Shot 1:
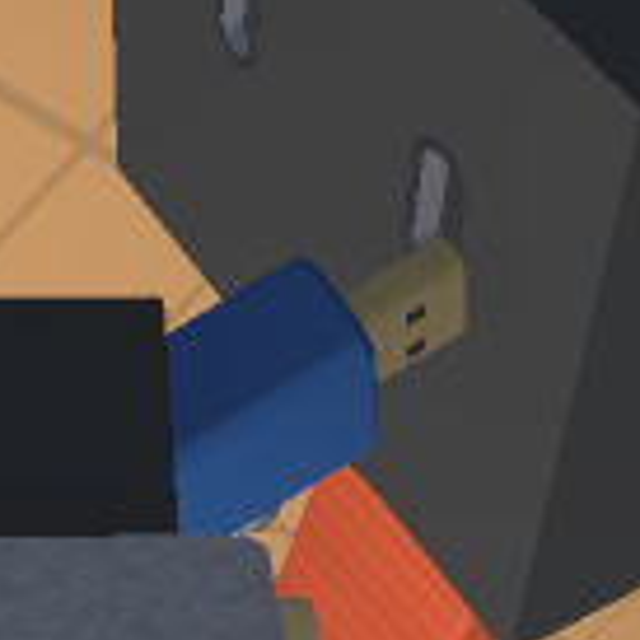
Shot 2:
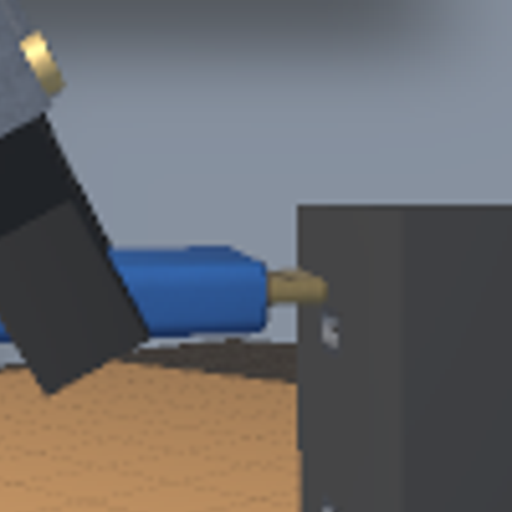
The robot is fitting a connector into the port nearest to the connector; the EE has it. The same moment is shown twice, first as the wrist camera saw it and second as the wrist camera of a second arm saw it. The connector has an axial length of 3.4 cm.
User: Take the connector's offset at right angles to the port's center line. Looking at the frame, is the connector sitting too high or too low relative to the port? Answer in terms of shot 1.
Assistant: Too low
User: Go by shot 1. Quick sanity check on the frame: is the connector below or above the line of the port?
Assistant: Below
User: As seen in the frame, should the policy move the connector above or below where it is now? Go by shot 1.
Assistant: Above
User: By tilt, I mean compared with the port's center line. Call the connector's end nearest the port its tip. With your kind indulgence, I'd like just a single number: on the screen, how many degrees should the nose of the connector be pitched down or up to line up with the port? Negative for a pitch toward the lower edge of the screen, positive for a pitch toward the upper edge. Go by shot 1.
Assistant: -6°
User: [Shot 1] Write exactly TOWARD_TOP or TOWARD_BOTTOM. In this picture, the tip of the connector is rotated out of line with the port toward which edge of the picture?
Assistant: TOWARD_TOP
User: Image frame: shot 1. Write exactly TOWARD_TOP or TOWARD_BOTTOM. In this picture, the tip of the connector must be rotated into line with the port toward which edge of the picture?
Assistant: TOWARD_BOTTOM
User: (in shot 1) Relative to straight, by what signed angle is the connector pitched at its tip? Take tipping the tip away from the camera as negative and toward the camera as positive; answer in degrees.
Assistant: +9°
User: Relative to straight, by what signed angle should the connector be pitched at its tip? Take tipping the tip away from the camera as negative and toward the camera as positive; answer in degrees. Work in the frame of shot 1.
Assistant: -9°
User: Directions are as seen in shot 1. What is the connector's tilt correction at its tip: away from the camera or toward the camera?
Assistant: The tip needs 9° away from the camera.
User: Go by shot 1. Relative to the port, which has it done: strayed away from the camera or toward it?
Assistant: toward
